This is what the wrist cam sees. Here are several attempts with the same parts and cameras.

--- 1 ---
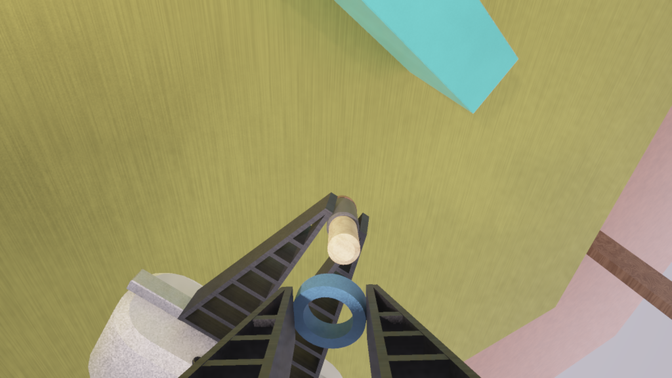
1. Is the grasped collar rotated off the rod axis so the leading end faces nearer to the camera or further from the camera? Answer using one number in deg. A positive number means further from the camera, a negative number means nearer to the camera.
-12

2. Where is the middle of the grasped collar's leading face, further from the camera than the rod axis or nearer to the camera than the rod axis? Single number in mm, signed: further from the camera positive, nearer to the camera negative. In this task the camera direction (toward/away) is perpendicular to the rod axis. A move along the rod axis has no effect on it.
12.4

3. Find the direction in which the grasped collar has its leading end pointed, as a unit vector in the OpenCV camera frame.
[0.15, -0.38, 0.91]

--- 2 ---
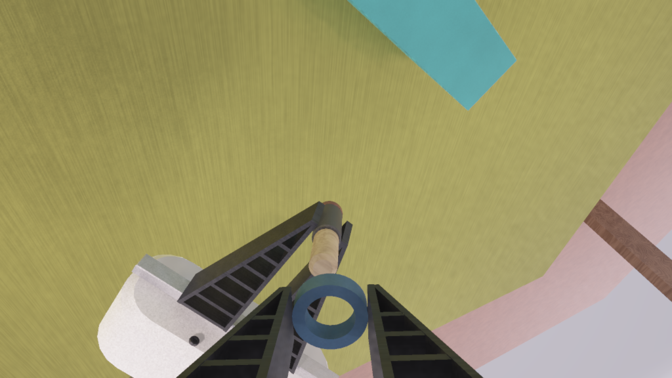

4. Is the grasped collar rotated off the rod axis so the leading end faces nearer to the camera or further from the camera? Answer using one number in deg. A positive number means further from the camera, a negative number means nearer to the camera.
-2

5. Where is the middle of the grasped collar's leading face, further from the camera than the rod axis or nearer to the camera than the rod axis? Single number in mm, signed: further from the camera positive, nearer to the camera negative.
-3.3

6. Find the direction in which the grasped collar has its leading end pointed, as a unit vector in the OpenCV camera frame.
[0.01, -0.34, 0.94]
